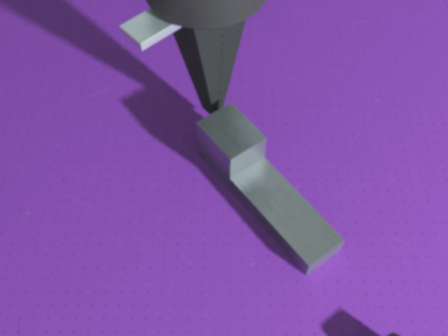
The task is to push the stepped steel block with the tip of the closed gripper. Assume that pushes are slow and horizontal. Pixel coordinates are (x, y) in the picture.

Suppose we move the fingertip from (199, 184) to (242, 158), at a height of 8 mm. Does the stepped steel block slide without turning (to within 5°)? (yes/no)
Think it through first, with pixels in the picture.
In the picture, it goes mostly right.
The center of mass is at (254, 176). Projected to the push's height, it's at (254, 182).
The push's line passes above the center of mass.
Pushing right, above the center of mass, turns it clockwise.
Answer: no
